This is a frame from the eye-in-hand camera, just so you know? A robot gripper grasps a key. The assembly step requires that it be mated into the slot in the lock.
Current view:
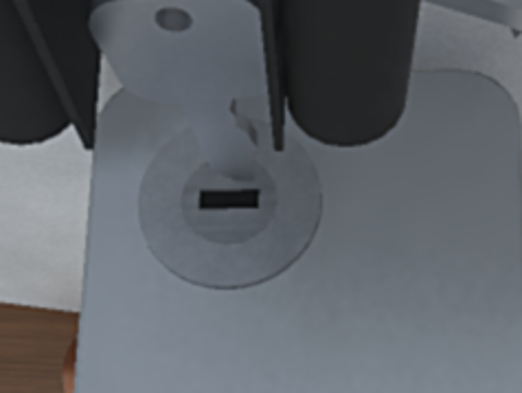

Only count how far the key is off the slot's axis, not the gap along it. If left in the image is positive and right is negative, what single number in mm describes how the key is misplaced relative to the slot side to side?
-3.4 mm

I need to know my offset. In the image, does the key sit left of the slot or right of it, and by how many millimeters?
Right of it, 3.4 mm

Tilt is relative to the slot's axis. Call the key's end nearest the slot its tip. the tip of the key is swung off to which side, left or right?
right

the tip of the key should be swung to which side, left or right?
left

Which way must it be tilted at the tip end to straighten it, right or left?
left

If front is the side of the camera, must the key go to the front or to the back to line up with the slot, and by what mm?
To the front, 1.5 mm.

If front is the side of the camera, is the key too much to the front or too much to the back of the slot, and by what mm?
Too much to the back, 1.5 mm.
